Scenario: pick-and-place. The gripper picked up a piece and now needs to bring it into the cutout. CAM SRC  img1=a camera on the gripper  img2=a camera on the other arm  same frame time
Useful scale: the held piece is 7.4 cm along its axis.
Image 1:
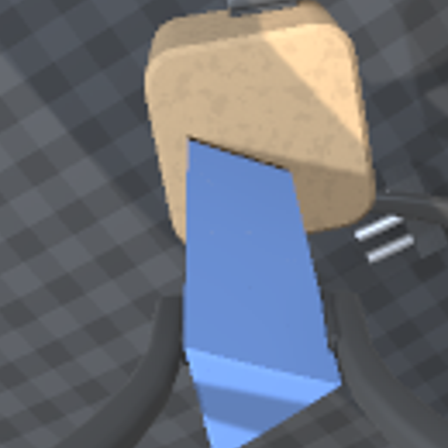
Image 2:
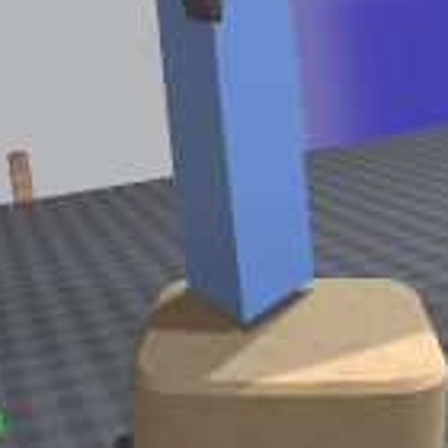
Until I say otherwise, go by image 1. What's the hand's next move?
Swing the piece's tail end 5.3° nearer to the camera, pivoting on its leading end. Then guide it straight in.

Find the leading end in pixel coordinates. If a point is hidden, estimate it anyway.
[228, 181]

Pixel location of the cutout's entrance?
[228, 180]

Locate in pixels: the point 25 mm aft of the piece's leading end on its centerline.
[233, 239]

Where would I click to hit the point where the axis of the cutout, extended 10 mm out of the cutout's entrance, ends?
[230, 197]

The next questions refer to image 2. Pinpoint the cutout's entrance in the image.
[248, 303]

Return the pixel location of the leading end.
[248, 297]

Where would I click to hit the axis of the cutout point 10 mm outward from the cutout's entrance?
[248, 250]

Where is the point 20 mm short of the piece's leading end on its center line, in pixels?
[237, 188]

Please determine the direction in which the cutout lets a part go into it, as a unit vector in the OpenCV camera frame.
[0.00, 1.00, 0.06]

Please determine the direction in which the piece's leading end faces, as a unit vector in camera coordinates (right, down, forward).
[0.09, 1.00, 0.04]

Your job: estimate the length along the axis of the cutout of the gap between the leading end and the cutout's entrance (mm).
1.2

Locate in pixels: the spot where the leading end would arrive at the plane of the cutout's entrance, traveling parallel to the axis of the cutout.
[249, 303]

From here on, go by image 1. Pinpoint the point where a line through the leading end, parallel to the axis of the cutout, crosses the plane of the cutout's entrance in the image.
[228, 180]
